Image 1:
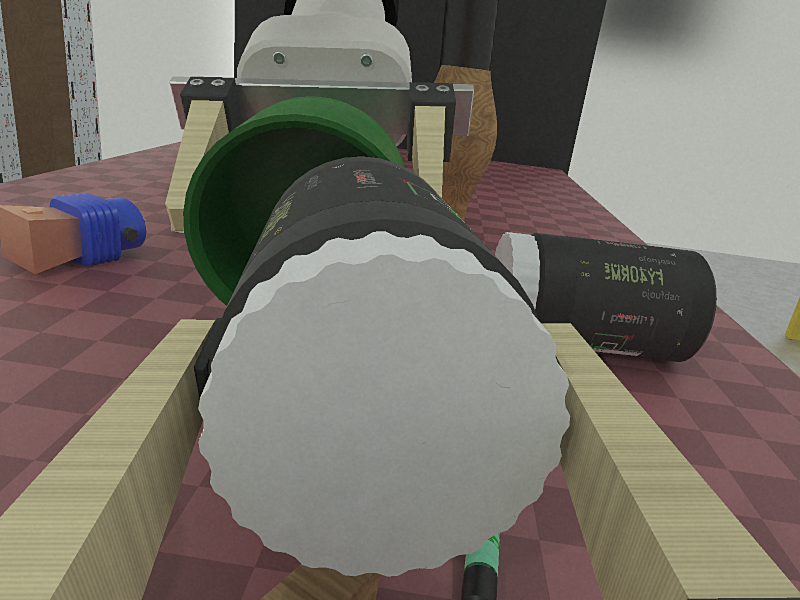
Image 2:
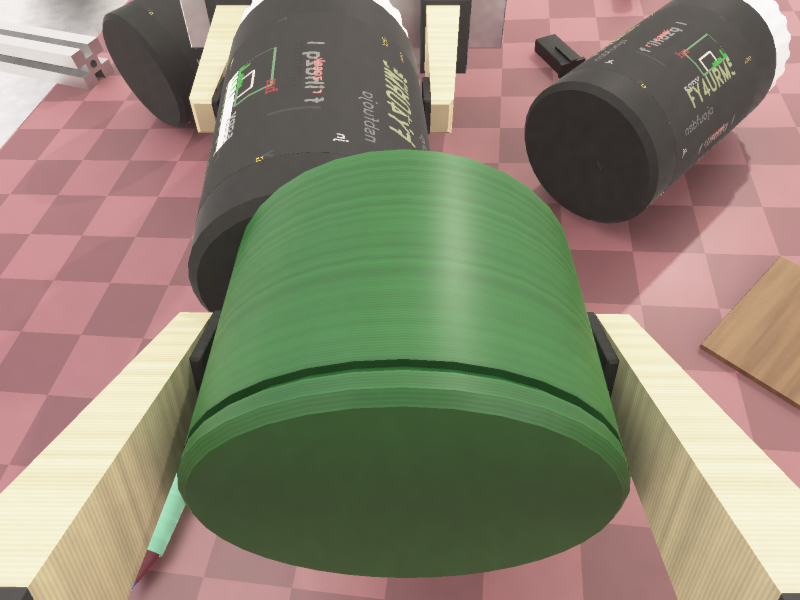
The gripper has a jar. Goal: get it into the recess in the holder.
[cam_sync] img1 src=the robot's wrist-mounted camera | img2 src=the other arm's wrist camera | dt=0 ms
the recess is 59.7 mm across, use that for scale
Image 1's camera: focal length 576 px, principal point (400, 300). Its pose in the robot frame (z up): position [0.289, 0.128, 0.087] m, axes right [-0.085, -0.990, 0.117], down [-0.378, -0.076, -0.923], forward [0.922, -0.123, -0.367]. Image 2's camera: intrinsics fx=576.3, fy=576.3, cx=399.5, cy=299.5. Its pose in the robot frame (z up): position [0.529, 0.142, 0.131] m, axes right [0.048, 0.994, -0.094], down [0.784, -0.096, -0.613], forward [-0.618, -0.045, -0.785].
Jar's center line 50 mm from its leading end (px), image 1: (371, 317)
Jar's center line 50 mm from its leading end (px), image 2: (324, 143)
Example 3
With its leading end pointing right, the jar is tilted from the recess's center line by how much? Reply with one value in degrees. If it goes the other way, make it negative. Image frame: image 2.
5
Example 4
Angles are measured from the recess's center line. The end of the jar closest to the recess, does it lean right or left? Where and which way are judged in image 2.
It leans right.
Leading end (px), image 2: (321, 291)
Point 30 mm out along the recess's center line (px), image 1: (285, 273)
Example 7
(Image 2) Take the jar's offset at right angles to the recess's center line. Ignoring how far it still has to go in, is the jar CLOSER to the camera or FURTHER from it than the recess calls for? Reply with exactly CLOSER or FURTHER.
FURTHER
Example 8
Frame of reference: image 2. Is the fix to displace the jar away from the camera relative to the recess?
No
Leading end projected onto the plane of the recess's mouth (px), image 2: (320, 302)
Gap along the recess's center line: 2.9 mm
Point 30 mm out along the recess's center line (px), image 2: (404, 196)
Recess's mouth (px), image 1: (300, 234)
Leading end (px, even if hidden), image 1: (361, 252)
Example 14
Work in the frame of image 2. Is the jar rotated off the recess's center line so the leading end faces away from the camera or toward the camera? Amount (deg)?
Away, 4°
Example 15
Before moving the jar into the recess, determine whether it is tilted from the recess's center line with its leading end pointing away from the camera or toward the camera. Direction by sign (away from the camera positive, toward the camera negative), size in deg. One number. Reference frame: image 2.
4
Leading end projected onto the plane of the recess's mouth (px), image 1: (361, 248)
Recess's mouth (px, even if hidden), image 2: (404, 288)
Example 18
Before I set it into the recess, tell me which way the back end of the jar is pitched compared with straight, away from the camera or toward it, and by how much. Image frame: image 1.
Toward the camera by 5°
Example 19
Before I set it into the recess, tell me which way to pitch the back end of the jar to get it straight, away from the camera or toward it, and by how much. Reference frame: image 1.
Away from the camera by 5°
